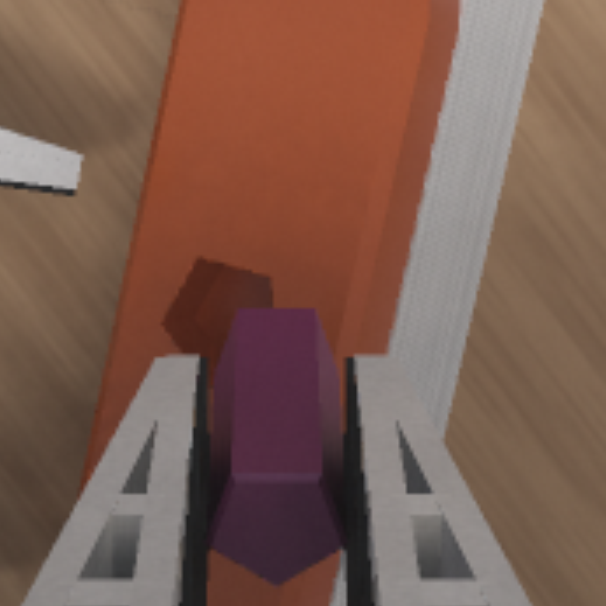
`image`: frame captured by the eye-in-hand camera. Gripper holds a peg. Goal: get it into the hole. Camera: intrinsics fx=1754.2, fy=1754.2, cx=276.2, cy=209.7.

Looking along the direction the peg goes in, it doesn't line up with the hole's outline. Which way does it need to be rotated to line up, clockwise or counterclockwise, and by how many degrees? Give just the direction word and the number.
clockwise 8.4
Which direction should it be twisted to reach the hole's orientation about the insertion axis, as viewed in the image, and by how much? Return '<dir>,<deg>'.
clockwise,8.4
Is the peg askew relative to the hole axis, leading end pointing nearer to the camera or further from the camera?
Further
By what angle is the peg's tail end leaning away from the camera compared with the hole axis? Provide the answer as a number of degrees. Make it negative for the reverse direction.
-15.4
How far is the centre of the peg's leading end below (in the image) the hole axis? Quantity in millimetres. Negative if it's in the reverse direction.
+4
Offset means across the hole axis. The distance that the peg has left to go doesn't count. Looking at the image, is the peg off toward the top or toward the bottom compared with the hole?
It's off toward the bottom of the image.
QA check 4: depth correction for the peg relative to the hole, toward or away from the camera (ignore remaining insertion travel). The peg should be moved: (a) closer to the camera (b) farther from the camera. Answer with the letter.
b
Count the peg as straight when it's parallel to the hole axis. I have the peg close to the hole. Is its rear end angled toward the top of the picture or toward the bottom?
Bottom
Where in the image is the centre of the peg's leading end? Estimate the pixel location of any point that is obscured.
(276, 352)
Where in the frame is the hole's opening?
(221, 321)
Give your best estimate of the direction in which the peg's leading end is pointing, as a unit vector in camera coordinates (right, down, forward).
[0.00, -0.42, 0.91]
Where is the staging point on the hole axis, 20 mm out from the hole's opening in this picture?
(132, 339)
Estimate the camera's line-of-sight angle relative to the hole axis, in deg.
24.2°
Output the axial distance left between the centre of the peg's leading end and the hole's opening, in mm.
13 mm
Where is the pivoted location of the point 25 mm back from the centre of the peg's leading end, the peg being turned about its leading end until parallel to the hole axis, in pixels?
(157, 383)
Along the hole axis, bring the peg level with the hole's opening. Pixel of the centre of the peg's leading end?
(324, 339)
